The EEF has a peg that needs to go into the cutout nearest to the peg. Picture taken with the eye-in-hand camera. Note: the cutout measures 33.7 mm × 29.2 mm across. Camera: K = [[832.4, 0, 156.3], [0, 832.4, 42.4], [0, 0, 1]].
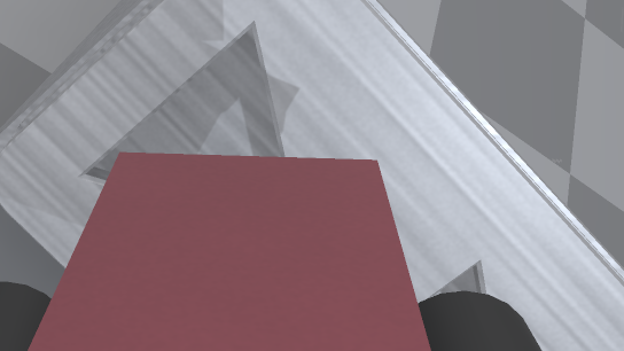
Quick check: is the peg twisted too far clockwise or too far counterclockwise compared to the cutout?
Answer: clockwise
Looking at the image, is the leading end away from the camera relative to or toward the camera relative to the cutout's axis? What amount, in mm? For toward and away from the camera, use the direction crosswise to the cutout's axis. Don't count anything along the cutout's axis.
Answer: away, 3.7 mm
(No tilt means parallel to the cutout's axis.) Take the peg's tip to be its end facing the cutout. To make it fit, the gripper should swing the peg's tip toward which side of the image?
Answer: Left
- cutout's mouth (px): (211, 151)
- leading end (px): (245, 222)
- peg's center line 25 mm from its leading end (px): (236, 339)
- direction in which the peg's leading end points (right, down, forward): [0.14, -0.27, 0.95]
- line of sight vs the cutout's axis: 22.5 deg
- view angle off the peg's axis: 27.8 deg
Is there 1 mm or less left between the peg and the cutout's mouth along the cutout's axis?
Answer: no
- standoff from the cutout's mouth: 14.9 mm
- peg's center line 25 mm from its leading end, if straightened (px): (248, 338)
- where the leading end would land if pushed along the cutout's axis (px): (244, 175)
